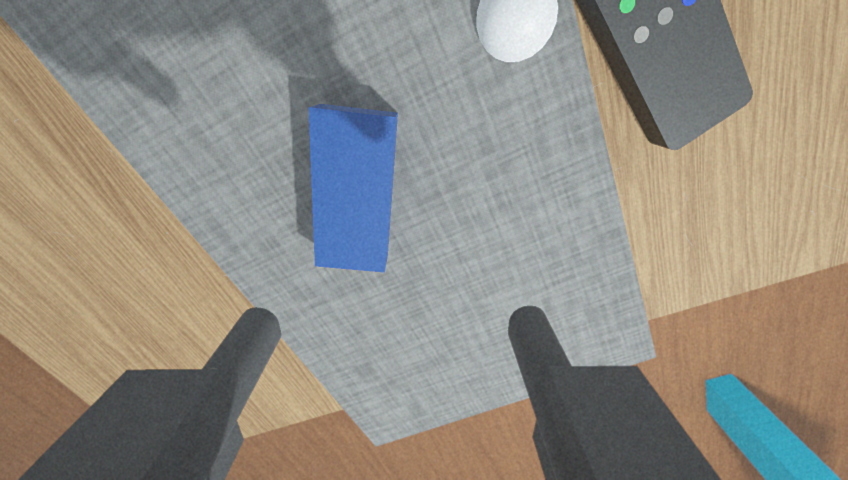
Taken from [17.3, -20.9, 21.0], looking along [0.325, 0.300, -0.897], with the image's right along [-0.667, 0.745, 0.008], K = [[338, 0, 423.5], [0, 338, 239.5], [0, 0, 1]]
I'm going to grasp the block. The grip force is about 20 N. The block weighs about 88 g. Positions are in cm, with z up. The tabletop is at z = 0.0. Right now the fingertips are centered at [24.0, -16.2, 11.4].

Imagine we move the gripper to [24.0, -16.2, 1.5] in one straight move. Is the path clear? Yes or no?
No

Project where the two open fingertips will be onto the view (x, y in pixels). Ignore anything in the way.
[339, 219] and [471, 218]

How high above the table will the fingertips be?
1.5 cm

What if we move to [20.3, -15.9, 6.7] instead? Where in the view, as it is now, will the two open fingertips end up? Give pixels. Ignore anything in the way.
[368, 212] and [550, 211]

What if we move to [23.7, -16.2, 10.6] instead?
[292, 307] and [508, 306]

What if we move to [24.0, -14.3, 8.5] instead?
[340, 305] and [521, 304]

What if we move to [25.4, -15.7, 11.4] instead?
[272, 356] and [489, 354]

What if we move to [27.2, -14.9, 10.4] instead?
[274, 371] and [466, 369]

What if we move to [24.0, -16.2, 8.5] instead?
[304, 282] and [492, 280]

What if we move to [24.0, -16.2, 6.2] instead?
[319, 256] and [484, 255]
